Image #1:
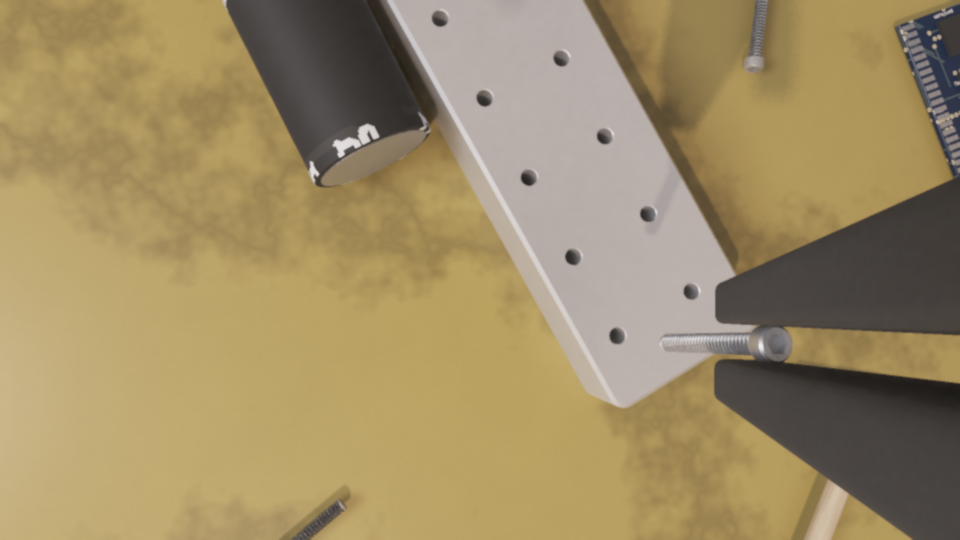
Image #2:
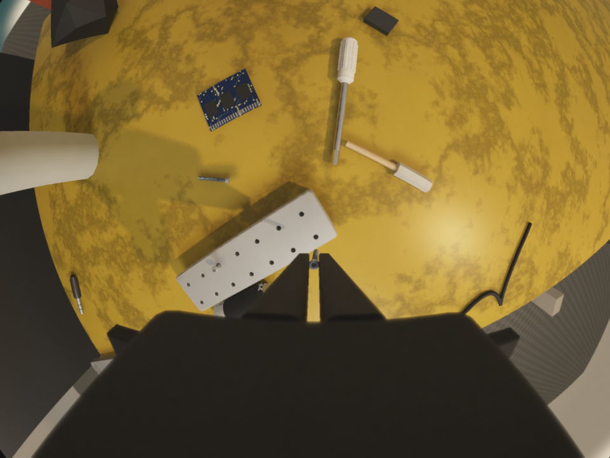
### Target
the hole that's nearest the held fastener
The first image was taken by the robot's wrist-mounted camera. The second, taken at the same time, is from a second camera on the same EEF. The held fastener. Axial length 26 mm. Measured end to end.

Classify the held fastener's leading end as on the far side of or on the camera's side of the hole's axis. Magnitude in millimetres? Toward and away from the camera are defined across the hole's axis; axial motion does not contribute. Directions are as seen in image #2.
Far side, 1.1 mm
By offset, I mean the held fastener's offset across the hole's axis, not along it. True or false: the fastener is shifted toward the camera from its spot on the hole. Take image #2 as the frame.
False
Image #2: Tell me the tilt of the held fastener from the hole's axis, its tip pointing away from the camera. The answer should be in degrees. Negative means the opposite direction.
5.1
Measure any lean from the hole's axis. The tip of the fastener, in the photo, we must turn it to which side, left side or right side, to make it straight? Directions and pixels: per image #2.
left
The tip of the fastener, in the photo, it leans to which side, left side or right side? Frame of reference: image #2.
right
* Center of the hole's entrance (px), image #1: (617, 335)
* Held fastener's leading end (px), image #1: (667, 342)
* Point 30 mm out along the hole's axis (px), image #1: (684, 344)
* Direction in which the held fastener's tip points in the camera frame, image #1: [-0.22, 0.10, 0.97]
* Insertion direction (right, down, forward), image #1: [-0.13, 0.06, 0.99]
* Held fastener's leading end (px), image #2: (316, 251)
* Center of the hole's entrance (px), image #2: (315, 237)
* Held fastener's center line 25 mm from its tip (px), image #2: (313, 264)
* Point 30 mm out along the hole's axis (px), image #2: (316, 251)
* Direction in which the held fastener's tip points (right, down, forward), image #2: [0.08, -0.14, 0.99]
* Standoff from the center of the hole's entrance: 26.2 mm
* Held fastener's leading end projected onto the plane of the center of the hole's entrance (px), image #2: (315, 238)
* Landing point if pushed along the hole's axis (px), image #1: (612, 335)
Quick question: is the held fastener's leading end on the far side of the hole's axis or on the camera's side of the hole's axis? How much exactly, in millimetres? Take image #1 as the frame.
Camera's side, 1.1 mm
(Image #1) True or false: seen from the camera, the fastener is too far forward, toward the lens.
True
